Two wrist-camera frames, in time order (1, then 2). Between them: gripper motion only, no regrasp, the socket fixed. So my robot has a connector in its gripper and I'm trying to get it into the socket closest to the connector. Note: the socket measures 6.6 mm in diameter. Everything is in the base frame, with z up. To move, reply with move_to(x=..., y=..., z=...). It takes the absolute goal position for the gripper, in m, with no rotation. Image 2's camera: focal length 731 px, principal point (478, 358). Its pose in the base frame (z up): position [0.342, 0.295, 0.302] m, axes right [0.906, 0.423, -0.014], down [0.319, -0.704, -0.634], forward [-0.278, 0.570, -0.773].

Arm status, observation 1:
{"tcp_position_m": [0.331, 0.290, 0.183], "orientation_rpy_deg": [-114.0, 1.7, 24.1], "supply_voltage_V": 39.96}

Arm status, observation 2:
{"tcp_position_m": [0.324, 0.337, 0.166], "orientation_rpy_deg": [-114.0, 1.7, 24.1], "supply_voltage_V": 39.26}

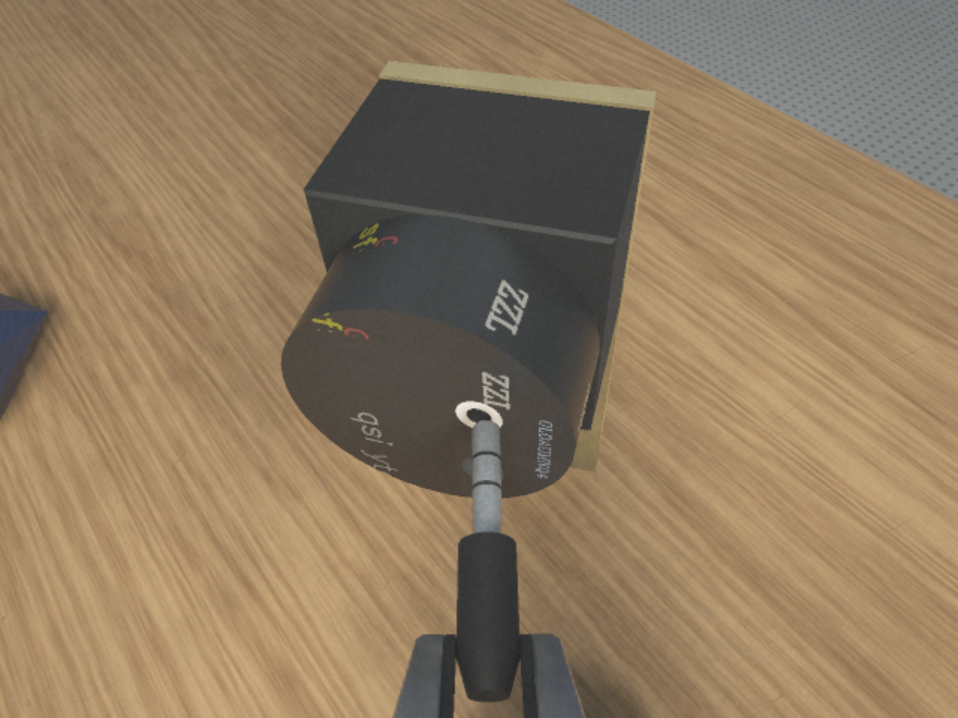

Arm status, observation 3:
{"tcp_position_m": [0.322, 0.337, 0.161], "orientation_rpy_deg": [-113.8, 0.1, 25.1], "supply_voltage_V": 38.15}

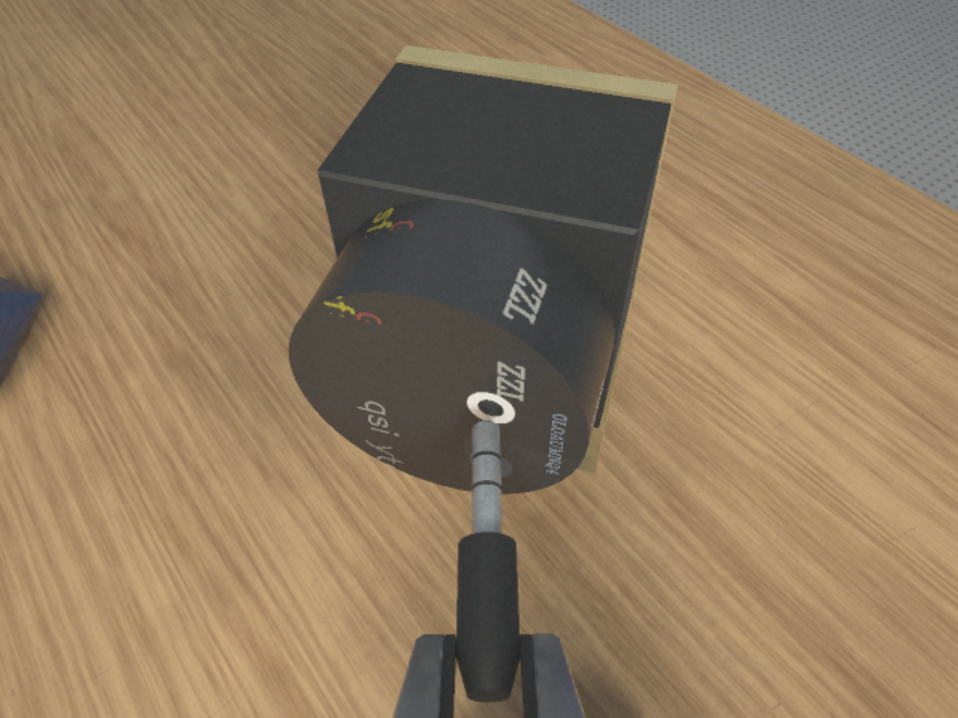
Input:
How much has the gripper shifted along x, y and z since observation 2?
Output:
[-0.002, 0.000, -0.005]

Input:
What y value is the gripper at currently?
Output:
0.337 m
